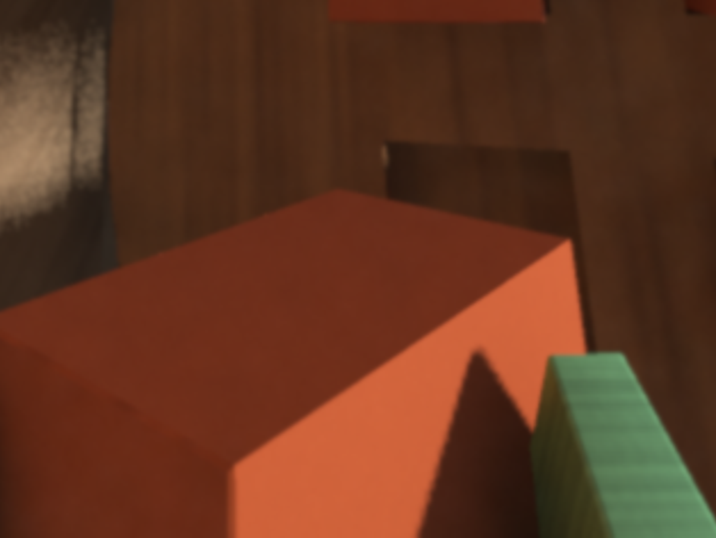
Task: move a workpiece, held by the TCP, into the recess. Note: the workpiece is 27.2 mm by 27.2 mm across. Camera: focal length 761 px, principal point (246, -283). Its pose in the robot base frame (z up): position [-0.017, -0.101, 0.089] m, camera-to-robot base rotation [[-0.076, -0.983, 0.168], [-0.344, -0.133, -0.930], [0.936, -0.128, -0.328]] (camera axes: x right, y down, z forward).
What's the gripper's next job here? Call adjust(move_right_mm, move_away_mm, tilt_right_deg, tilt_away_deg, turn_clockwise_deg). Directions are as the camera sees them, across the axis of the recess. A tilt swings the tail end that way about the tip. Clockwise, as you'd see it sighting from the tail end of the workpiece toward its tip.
adjust(0.0, 3.5, 22, -9, 0)
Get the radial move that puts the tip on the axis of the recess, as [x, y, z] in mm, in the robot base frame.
[-3.2, 0.5, -1.2]
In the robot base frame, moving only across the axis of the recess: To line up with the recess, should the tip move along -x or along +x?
-x
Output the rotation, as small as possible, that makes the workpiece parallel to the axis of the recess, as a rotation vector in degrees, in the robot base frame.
[23, -4, -1]
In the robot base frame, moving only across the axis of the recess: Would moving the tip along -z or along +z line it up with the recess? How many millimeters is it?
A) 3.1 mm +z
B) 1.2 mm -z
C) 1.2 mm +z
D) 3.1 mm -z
B
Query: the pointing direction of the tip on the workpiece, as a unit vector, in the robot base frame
[-0.14, -0.91, 0.40]
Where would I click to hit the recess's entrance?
(482, 251)
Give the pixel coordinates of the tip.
(456, 367)
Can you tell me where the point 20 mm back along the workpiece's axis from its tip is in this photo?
(333, 461)
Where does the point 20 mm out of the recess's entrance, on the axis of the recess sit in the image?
(471, 302)
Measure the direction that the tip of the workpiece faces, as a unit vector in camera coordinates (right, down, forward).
[0.69, 0.21, 0.69]
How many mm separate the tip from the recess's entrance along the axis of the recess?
46.2 mm
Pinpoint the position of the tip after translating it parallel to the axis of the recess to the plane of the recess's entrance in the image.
(488, 227)
